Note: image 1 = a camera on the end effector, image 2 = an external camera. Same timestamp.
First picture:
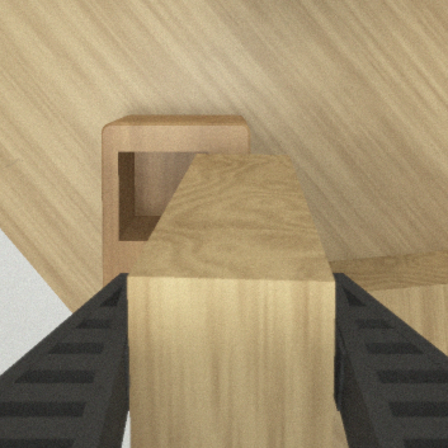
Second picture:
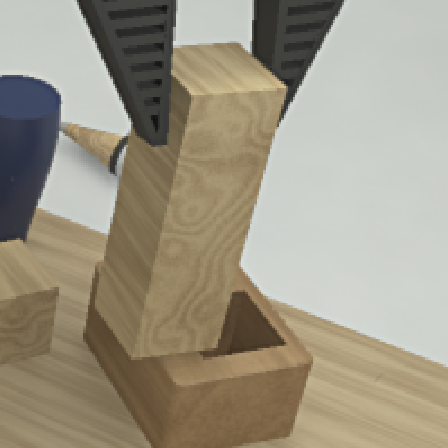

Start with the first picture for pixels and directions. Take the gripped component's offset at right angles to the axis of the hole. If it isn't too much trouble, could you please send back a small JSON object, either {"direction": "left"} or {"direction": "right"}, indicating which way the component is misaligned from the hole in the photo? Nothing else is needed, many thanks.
{"direction": "right"}
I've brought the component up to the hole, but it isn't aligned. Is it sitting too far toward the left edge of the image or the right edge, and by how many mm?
The right edge, 27 mm
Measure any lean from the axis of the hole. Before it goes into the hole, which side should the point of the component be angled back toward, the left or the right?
It should be angled back toward the left.
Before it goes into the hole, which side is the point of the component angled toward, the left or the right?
It's angled toward the right.
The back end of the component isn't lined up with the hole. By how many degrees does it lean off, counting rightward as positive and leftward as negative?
-3°
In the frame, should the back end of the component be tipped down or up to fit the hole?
up
